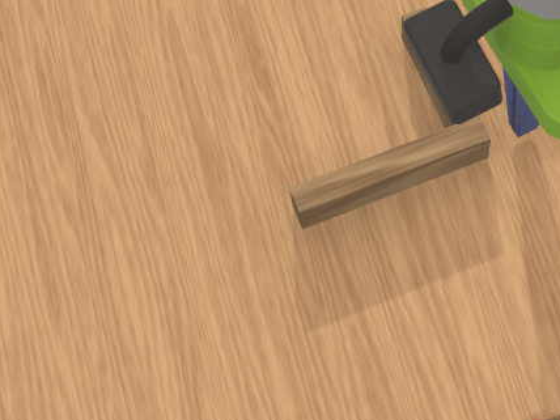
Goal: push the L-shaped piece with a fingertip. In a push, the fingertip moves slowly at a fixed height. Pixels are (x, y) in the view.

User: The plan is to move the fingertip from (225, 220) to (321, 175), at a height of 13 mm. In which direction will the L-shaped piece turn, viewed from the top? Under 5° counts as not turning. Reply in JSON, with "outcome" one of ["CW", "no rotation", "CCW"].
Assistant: {"outcome": "no rotation"}

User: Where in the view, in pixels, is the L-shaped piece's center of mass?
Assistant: (410, 132)

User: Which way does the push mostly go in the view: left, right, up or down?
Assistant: right
